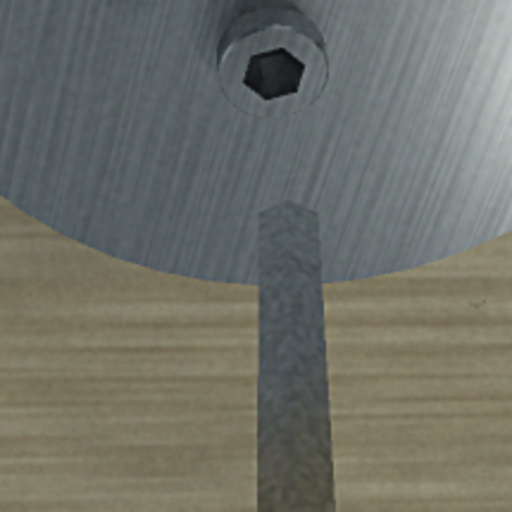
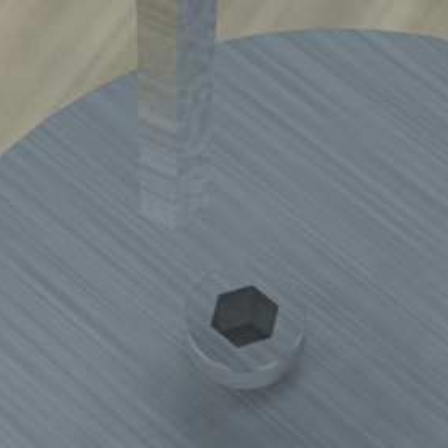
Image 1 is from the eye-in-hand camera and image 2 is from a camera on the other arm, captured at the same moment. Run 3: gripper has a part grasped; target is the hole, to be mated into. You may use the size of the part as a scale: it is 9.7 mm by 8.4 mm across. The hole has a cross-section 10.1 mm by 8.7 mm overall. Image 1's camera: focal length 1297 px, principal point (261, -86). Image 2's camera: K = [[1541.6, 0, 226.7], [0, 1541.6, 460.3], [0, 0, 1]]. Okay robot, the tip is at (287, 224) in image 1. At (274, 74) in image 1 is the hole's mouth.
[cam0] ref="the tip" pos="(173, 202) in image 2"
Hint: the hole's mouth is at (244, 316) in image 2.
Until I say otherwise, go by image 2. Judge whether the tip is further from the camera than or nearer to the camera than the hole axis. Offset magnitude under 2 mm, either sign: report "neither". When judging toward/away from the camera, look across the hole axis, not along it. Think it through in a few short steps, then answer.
Image 2: tip at (173, 202), hole at (244, 316)
Image 1: tip at (287, 224), hole at (274, 74)
Let g be the gap along the axis, d the offset away from image 2's camera, and s the offset to the right in image 2
s ≈ -8.9 mm
In image 2 it looks 14.4 mm out along the axis: 0.46 g + 0.89 d + 0.04 s = 14.4
In image 1 it looks -1.2 mm across the axis (right is positive): -0.92 d - 0.38 s = -1.2
Solving: g = 22.4 mm, d = 5.0 mm
=> further
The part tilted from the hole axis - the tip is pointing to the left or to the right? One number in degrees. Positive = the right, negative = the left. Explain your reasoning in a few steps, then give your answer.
Tip at (173, 202)
30 mm back along its center line: (175, 43)
If it were straight, that would be at (162, 57)
The difference has a component of 13.4 px to the right
At about 9.14 px/mm, that's 13.4 / 9.14 = 1.5 mm
Its back end leans asin(1.5 / 30) = 3° that way, so its tip points to the left
=> -3
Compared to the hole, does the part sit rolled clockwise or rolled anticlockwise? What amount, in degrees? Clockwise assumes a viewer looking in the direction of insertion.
anticlockwise, 15°
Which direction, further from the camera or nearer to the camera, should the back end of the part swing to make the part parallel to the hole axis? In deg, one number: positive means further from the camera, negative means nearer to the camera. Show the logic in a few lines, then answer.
Tip at (173, 202)
30 mm back along its center line: (175, 43)
If it were straight, that would be at (162, 57)
The difference has a component of 13.6 px further from the camera
At about 7.57 px/mm, that's 13.6 / 7.57 = 1.8 mm
Its back end leans asin(1.8 / 30) = 3° that way, so its tip points nearer to the camera
=> -3
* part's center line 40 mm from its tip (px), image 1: (294, 454)
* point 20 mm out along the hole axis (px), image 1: (286, 154)
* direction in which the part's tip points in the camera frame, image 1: [0.00, -0.44, 0.90]
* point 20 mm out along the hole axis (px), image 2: (245, 244)
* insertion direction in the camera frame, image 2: [0.01, 0.37, 0.93]
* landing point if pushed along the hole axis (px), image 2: (180, 286)
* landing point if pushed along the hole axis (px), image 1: (274, 128)
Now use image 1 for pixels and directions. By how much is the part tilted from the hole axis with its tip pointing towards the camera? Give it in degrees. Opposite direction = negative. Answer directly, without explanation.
-1
